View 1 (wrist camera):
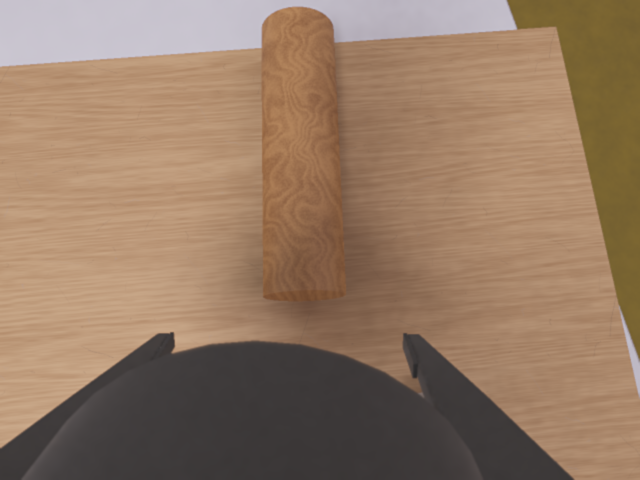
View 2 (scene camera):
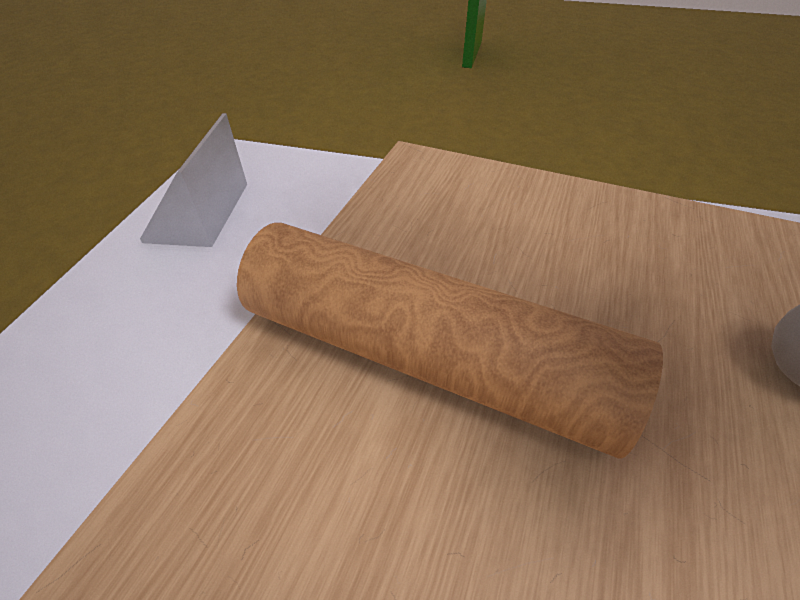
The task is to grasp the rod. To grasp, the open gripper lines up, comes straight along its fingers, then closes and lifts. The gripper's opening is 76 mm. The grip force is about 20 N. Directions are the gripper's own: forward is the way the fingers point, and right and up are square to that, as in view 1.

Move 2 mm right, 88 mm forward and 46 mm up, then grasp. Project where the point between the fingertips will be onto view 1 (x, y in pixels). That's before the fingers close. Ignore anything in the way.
[302, 165]

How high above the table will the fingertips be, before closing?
46 mm

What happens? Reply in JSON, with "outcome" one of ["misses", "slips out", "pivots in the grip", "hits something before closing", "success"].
{"outcome": "misses"}
